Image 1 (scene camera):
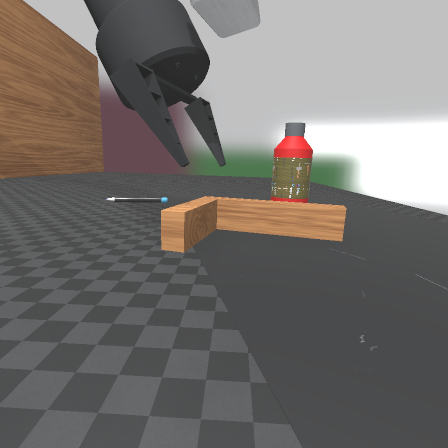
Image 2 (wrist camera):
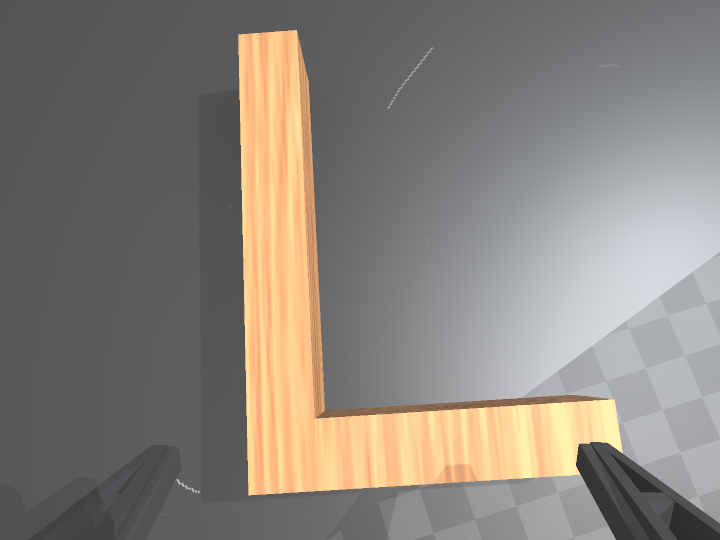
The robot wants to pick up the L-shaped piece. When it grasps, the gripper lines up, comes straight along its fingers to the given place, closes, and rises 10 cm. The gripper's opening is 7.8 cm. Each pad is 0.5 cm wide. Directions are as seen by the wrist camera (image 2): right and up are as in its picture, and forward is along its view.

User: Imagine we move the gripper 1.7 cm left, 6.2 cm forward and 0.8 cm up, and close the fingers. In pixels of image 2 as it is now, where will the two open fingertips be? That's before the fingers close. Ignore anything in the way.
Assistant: [194, 362] and [441, 359]

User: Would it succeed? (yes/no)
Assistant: no
